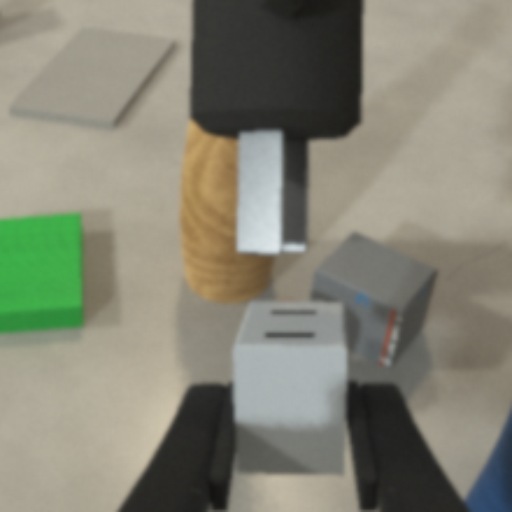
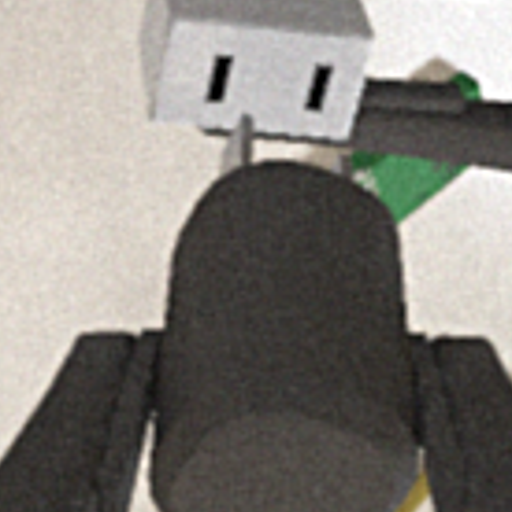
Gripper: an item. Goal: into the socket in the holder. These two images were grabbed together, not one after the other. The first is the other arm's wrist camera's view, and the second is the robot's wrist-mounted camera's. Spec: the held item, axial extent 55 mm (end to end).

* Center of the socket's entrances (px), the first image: (291, 323)
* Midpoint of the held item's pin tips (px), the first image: (273, 253)
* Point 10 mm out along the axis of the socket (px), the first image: (291, 258)
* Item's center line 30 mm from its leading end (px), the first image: (277, 53)
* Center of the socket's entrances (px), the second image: (269, 83)
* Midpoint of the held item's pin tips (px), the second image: (286, 152)
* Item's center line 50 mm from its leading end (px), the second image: (282, 454)
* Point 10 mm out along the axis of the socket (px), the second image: (281, 129)
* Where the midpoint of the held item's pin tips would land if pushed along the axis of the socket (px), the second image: (272, 100)
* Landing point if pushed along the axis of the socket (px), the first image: (274, 324)
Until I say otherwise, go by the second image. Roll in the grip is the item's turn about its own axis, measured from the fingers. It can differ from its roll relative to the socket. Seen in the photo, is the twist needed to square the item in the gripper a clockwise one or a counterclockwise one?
It's a counterclockwise twist.
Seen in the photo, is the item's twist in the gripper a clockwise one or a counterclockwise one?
It's a clockwise twist.
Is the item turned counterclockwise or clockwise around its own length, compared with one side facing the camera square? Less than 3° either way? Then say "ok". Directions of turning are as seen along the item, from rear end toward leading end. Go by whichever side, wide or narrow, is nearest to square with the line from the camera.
Clockwise
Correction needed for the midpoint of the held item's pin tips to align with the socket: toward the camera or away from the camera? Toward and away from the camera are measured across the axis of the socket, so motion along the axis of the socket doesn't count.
Toward
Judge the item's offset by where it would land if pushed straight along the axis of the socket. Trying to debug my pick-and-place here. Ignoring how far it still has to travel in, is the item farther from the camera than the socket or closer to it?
Farther
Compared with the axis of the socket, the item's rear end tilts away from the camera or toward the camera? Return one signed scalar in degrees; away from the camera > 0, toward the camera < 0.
-5
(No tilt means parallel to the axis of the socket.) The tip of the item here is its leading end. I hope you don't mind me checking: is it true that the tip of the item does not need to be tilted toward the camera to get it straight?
No
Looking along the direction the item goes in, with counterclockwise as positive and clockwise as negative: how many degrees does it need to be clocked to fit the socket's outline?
14°
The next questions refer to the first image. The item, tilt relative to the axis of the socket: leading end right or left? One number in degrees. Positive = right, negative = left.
-1
